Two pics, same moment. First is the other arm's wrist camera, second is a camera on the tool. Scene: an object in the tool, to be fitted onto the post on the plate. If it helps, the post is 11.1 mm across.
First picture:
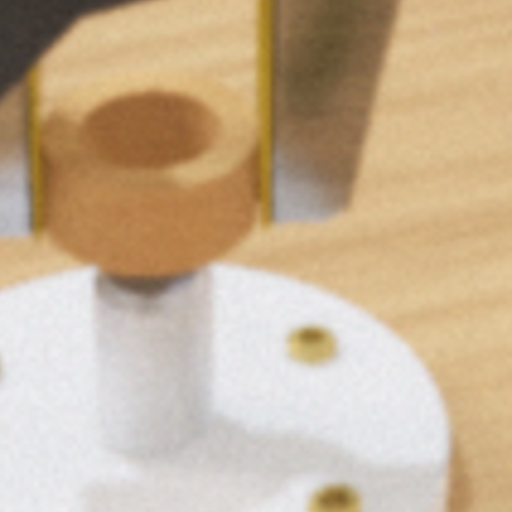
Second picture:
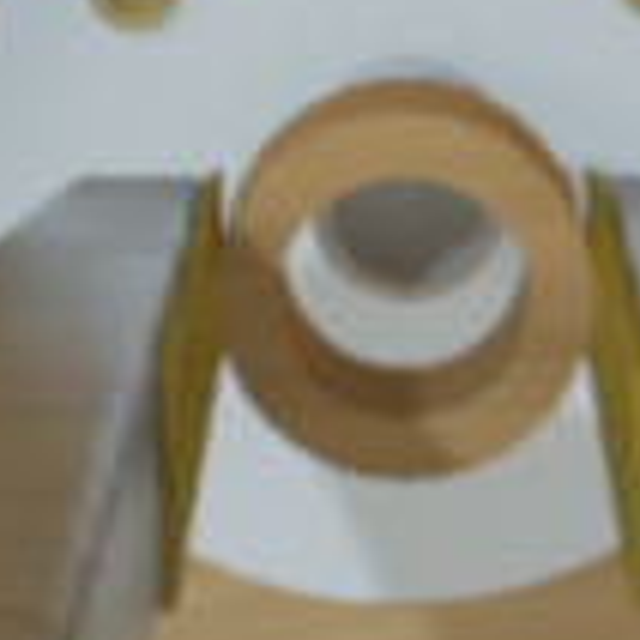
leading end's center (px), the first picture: (151, 214)
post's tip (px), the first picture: (153, 267)
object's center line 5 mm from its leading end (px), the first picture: (150, 167)
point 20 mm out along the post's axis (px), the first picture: (151, 81)
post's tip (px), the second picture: (407, 211)
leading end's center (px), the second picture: (404, 252)
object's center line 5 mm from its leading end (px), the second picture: (404, 277)
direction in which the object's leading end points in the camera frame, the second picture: [0.00, -0.14, 0.99]
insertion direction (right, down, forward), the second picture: [0.00, -0.14, 0.99]
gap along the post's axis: 6.3 mm
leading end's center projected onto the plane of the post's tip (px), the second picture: (404, 222)
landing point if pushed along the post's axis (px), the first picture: (151, 272)
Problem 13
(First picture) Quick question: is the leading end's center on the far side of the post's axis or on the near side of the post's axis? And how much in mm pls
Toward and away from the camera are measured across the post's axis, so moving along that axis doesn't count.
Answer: near side, 0.6 mm
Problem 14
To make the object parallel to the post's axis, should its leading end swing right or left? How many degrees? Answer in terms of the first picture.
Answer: 0°
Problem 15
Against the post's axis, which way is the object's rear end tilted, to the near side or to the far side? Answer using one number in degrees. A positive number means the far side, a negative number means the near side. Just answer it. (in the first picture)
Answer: 0
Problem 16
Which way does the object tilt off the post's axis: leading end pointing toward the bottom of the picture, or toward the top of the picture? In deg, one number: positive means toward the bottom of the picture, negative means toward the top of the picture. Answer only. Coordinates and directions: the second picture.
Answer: 0
